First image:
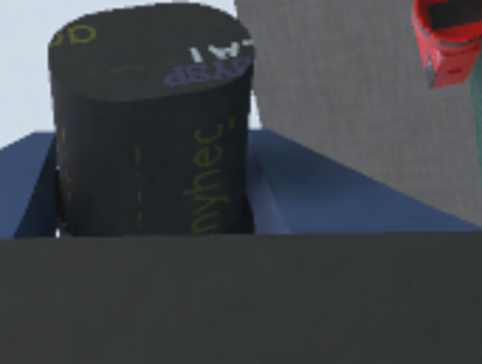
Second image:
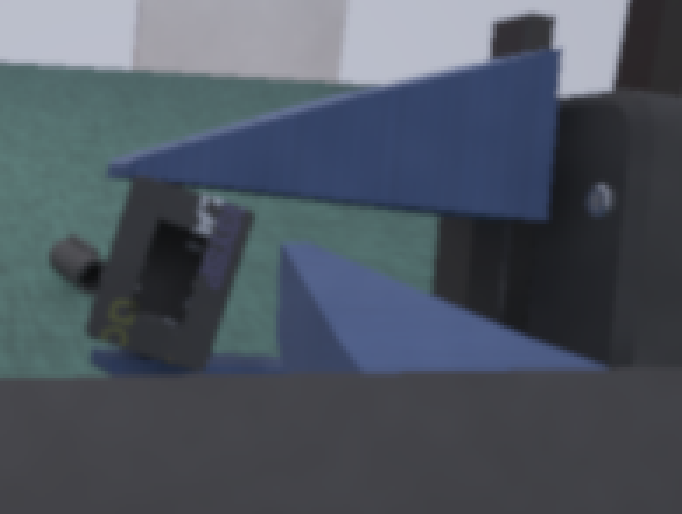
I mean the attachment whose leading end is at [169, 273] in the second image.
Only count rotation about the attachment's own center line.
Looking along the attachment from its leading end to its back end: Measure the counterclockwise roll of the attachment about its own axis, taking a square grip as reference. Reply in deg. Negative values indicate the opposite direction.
-12
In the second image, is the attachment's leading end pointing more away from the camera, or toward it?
Toward
